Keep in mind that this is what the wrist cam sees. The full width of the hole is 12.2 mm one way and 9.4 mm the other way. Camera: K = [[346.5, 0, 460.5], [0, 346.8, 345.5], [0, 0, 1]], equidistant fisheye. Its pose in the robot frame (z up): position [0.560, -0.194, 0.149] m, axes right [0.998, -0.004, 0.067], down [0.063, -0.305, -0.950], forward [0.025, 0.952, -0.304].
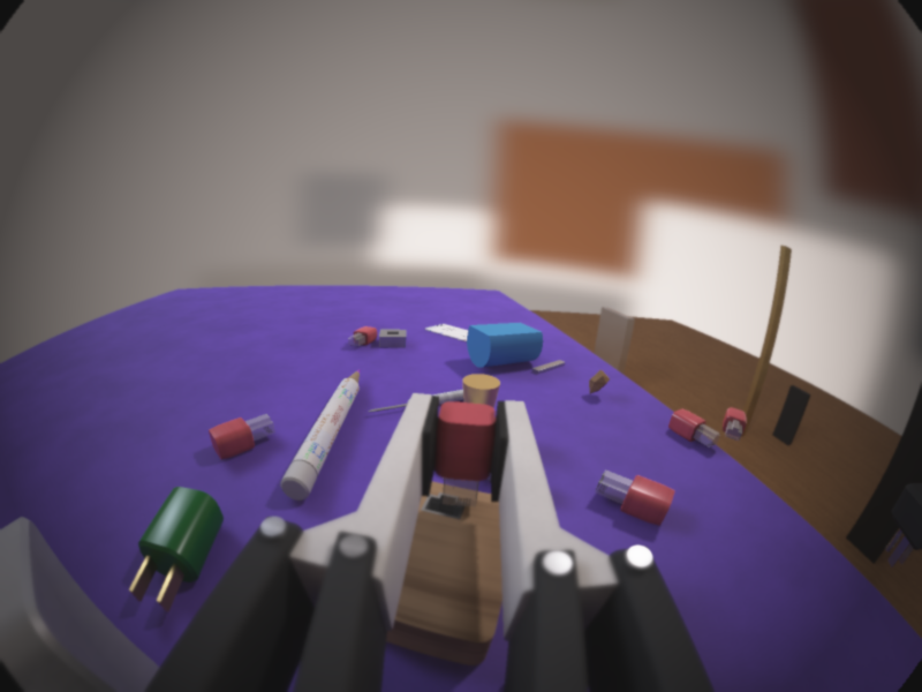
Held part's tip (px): (459, 499)
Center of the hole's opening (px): (444, 506)
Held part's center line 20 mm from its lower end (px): (463, 455)
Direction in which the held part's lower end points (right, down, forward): [-0.07, 0.95, 0.31]
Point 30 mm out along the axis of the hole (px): (448, 438)
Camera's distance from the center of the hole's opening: 12.8 cm
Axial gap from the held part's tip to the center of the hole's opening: 2.9 mm
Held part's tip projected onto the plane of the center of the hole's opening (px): (459, 505)
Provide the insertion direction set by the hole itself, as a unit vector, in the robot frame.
[0.00, 0.00, -1.00]
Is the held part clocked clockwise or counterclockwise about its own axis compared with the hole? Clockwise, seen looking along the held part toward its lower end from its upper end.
Counterclockwise
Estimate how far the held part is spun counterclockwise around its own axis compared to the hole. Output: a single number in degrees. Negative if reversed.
12
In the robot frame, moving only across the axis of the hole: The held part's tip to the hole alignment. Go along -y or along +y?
-y
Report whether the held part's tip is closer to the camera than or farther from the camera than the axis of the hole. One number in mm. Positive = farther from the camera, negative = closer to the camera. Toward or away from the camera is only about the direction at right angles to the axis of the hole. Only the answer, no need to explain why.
1.1
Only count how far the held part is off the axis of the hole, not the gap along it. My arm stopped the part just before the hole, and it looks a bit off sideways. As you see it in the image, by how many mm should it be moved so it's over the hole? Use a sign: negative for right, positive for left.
+5.4 mm
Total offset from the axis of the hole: 5.5 mm
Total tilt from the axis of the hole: 0 deg
